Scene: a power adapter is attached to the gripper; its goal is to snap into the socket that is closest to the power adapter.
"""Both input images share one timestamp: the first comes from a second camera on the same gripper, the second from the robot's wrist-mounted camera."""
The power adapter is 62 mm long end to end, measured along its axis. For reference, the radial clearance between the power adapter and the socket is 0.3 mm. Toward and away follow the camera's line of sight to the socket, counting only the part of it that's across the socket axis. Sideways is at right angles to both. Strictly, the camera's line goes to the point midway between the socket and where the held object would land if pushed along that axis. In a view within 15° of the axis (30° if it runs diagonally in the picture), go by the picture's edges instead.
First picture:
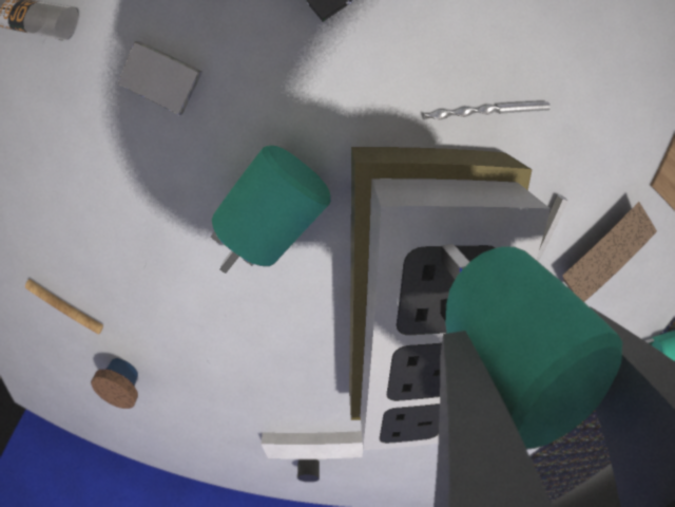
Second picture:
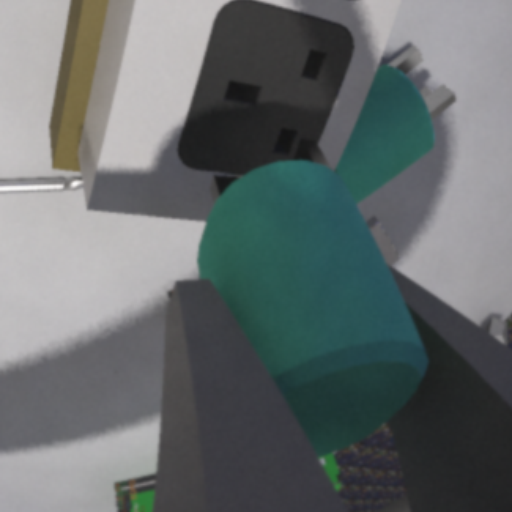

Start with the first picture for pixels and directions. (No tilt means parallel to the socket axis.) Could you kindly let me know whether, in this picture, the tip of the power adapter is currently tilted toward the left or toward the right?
The tip is tilted toward the left.

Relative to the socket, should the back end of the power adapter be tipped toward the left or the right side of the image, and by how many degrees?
Toward the left side, 7 degrees

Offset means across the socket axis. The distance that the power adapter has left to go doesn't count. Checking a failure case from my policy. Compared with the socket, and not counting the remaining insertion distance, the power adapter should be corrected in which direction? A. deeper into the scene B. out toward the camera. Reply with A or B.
A

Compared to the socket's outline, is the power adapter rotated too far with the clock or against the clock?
against

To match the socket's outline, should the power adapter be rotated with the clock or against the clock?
with

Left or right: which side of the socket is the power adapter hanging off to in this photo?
right
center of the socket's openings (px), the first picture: [447, 293]
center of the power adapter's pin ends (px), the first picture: [469, 274]
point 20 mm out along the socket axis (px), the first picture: [461, 326]
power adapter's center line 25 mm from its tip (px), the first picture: [503, 315]
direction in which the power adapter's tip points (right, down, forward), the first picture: [-0.11, -0.44, 0.89]
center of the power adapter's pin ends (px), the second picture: [255, 183]
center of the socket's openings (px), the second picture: [269, 98]
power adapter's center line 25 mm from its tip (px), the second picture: [282, 258]
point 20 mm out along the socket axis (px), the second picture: [304, 138]
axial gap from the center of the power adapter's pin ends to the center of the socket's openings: 11.8 mm
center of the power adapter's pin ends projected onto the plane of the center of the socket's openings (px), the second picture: [239, 157]
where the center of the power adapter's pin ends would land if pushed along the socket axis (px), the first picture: [459, 257]

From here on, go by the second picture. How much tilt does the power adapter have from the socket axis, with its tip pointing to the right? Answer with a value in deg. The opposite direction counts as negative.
7

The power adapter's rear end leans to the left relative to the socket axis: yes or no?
yes

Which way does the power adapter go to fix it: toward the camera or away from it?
Toward the camera, 8.9 mm.

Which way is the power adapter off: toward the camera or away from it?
Away from the camera, 8.9 mm.
